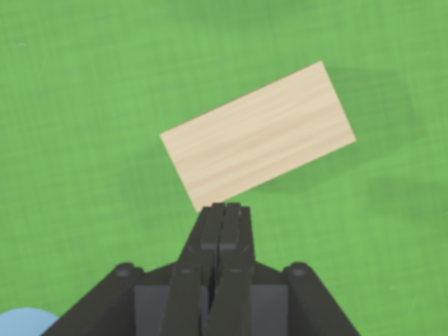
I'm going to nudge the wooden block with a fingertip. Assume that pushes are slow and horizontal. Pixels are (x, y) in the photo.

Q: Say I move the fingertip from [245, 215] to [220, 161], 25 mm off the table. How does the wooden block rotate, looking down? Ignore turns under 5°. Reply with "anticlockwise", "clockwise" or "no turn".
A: clockwise
